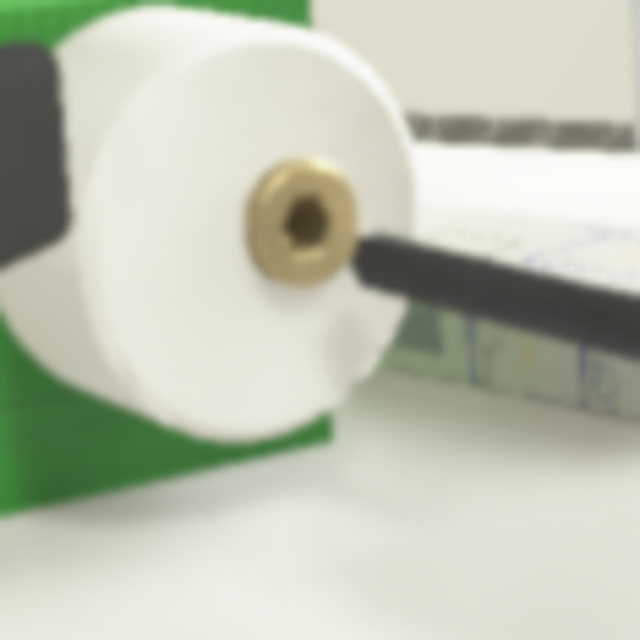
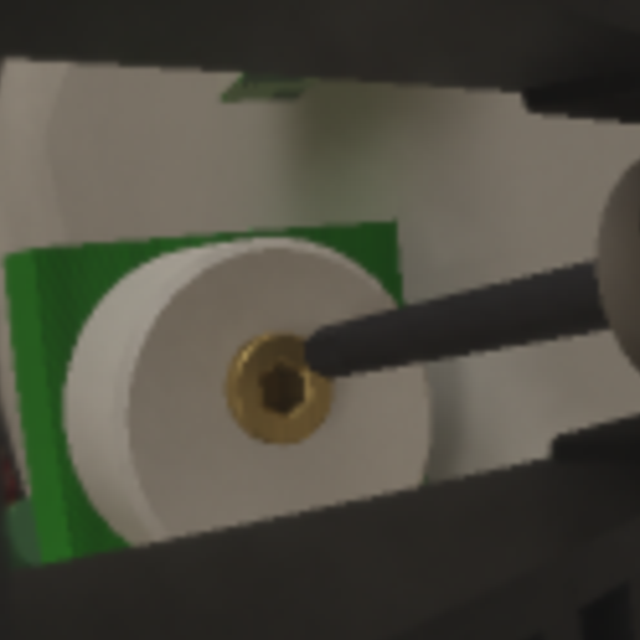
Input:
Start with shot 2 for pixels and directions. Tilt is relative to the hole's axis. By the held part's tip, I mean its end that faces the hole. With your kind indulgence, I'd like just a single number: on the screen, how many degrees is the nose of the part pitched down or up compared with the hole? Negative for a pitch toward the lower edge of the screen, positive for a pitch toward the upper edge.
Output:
-6°
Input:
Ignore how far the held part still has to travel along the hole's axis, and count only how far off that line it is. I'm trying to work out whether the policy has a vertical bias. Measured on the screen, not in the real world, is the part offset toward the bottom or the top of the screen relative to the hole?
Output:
Top
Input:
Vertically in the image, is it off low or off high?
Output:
High
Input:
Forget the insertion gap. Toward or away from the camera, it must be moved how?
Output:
Toward the camera
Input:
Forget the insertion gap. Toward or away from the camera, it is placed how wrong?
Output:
Too far away from the camera
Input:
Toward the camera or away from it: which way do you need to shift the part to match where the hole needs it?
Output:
Toward
